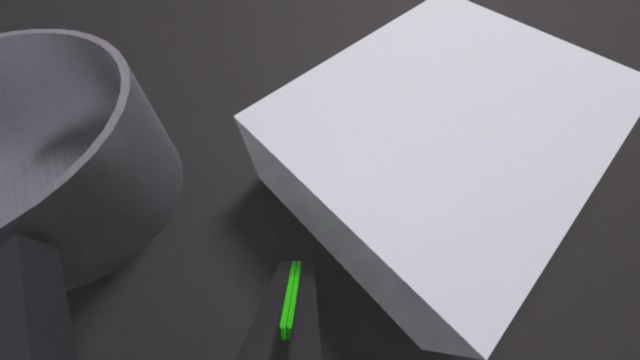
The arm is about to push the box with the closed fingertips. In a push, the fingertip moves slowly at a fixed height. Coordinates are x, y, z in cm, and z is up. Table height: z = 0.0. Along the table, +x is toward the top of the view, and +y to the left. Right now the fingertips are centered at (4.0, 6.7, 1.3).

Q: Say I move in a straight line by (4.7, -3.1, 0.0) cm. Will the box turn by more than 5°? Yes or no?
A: Yes

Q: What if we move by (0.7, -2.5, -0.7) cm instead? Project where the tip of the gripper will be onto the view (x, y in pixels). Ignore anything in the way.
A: (349, 253)

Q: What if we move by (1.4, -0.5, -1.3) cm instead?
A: (310, 243)
